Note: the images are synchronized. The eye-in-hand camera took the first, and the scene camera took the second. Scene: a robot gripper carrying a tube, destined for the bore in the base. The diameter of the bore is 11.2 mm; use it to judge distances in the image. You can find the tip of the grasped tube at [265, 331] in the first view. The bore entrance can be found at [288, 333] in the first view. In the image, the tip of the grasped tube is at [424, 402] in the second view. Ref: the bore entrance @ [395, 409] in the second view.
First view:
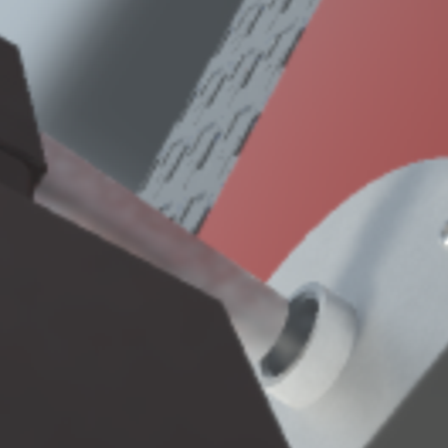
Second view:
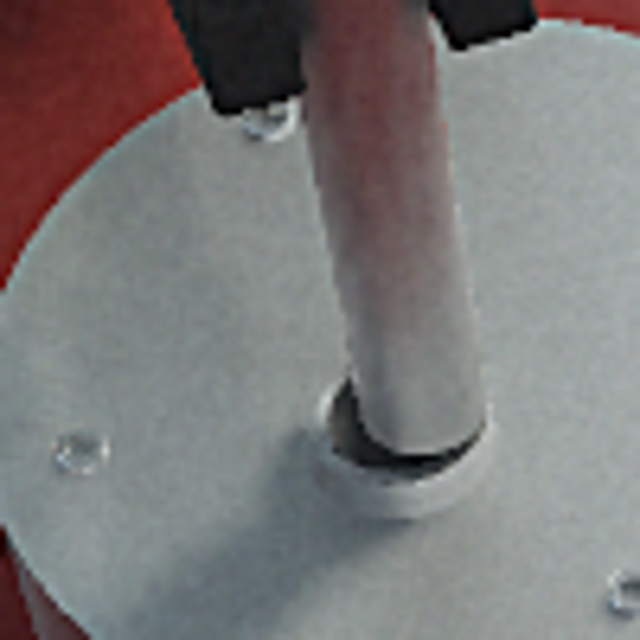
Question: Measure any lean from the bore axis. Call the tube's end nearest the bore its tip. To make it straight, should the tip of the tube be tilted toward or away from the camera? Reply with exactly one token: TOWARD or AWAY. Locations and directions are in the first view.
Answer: AWAY

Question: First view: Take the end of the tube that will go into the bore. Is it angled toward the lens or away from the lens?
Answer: Toward the lens

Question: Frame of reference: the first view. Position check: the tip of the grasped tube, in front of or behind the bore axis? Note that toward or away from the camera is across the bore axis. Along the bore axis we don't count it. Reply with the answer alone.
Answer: Behind

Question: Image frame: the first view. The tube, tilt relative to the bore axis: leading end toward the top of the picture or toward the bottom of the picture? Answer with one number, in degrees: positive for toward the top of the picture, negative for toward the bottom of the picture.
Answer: -1

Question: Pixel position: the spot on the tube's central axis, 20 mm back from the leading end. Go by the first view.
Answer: [136, 242]

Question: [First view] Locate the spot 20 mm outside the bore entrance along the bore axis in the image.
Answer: [156, 245]

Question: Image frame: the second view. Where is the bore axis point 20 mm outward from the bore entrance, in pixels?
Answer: [365, 248]

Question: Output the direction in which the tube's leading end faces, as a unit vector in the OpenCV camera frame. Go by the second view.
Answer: [0.01, 0.62, 0.79]

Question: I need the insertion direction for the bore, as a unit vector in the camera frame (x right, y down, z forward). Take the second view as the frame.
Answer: [0.02, 0.65, 0.76]

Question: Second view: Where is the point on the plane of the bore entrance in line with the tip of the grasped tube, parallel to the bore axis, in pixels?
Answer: [426, 416]

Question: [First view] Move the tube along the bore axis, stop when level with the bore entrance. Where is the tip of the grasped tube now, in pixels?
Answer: [277, 339]
